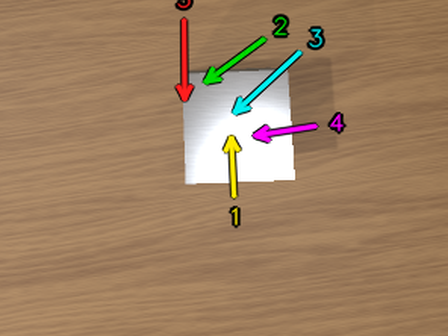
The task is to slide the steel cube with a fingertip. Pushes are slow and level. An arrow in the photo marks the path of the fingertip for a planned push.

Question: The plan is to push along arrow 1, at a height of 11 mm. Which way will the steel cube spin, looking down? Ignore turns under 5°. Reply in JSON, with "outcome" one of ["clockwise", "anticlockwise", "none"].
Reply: {"outcome": "none"}
